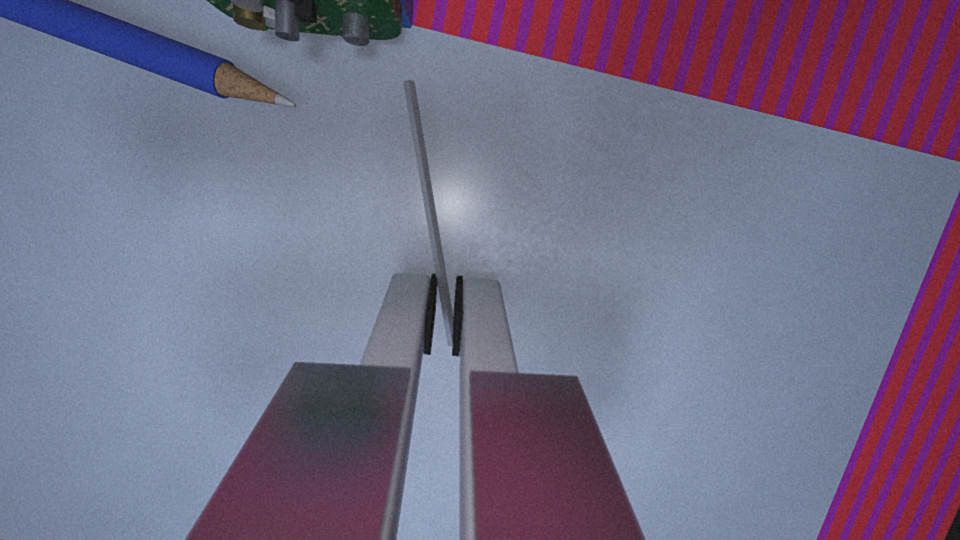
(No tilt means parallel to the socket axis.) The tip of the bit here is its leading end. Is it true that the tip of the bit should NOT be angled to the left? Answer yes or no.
yes

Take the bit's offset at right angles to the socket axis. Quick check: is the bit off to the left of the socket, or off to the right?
It's off to the right.

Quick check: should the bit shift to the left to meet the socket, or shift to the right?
It should shift to the left.

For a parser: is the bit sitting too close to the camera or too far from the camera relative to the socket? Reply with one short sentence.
It is too far from the camera.

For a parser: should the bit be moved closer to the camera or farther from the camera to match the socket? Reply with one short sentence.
It should be moved closer to the camera.
